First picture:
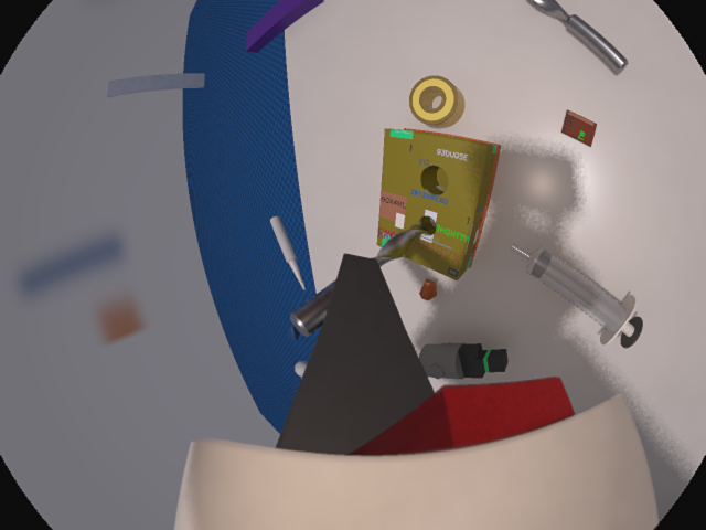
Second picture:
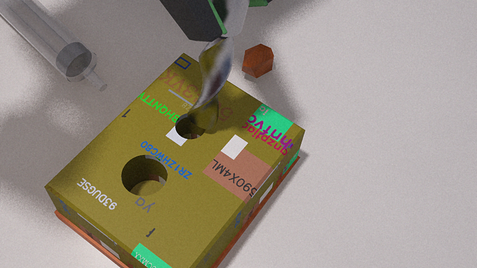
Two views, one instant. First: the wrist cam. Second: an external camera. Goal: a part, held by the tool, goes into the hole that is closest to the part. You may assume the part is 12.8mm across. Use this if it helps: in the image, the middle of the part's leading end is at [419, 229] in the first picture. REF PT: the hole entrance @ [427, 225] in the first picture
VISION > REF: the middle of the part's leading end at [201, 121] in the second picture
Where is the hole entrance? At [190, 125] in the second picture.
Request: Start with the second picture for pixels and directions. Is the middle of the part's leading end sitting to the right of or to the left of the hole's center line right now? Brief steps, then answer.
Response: Leading end at [201, 121], hole at [190, 125]
Gap along the axis ≈ 3.7 mm
Pushed straight in, it lands at [201, 126]
Its miss has a component of 10.4 px to the right
Scale that way ≈ 2.39 px/mm
Offset = 10.4 / 2.39 = 4.4 mm
Answer: Right

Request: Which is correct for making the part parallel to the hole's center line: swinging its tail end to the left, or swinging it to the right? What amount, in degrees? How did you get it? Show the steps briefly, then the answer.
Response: Leading end at [201, 121]
50 mm back along its center line: [222, 30]
If it were straight, that would be at [201, 43]
The difference has a component of 22.2 px to the right
At about 2.92 px/mm, that's 22.2 / 2.92 = 7.6 mm
Its tail end leans asin(7.6 / 50) = 9° that way, so its leading end points to the left
Answer: Left, 9°

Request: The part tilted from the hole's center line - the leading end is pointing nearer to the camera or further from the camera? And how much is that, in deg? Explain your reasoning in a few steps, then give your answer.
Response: Leading end at [201, 121]
50 mm back along its center line: [222, 30]
If it were straight, that would be at [201, 43]
The difference has a component of 15.1 px further from the camera
At about 2.26 px/mm, that's 15.1 / 2.26 = 6.7 mm
Its tail end leans asin(6.7 / 50) = 8° that way, so its leading end points nearer to the camera
Answer: Nearer, 8°

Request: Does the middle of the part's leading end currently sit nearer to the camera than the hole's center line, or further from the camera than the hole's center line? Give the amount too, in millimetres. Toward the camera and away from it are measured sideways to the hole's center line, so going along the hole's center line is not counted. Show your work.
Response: The second picture: leading end at [201, 121], hole at [190, 125]
The first picture: leading end at [419, 229], hole at [427, 225]
Let g be the gap along the axis, d the offset away from the second picture's camera, and s the offset to the right in the second picture
s ≈ 4.4 mm
In the second picture it looks 1.5 mm out along the axis: 0.52 g + 0.85 d - 0.01 s = 1.5
In the first picture it looks -0.8 mm across the axis (down is positive): 1.0 d - 0.08 s = -0.8
Solving: g = 3.7 mm, d = -0.4 mm
Answer: Nearer, 0.4 mm
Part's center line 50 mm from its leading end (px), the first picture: [365, 272]
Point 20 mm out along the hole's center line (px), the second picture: [189, 99]
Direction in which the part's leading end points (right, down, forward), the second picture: [-0.20, 0.62, 0.76]
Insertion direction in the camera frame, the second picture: [-0.06, 0.51, 0.86]
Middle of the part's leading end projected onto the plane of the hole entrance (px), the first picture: [421, 227]

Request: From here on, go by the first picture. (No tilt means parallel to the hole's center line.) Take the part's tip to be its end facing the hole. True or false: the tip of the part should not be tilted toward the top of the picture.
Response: True

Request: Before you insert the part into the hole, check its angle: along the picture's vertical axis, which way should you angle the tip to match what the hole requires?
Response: Down
